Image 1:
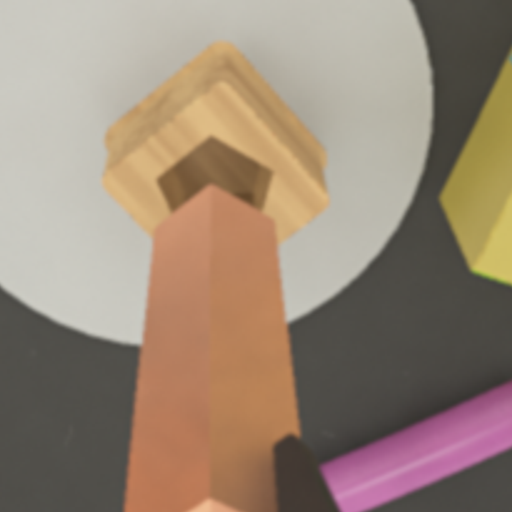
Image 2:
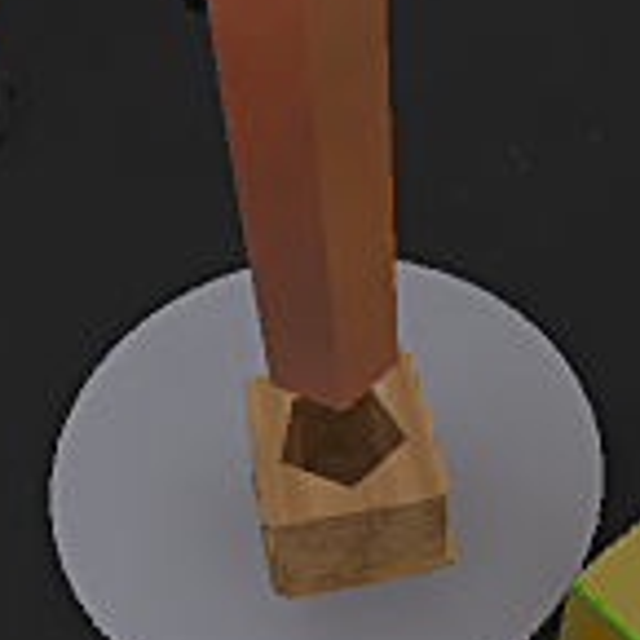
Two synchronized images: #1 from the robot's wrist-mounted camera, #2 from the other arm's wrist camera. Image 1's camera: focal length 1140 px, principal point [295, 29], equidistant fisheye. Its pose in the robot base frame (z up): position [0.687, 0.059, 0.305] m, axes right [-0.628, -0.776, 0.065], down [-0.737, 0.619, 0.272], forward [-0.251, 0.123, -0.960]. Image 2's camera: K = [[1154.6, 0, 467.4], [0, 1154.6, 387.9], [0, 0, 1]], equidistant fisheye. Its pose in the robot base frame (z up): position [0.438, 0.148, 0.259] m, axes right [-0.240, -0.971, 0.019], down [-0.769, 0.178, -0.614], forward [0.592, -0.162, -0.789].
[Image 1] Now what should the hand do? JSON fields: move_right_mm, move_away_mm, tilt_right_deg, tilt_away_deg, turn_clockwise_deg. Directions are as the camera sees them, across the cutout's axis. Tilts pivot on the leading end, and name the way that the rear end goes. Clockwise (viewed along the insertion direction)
{"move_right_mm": 0.0, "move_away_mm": 0.0, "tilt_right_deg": 0, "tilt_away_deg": 0, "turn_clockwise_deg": 0}
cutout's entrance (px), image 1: [216, 192]
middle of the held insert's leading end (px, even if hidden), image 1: [216, 239]
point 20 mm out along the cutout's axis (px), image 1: [216, 227]
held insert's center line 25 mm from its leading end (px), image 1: [216, 290]
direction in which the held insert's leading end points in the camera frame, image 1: [-0.06, -0.27, 0.96]
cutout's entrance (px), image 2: [340, 433]
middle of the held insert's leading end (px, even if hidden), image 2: [332, 361]
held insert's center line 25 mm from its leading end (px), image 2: [323, 282]
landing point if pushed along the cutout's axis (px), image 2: [340, 433]
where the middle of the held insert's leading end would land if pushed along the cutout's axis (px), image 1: [216, 192]
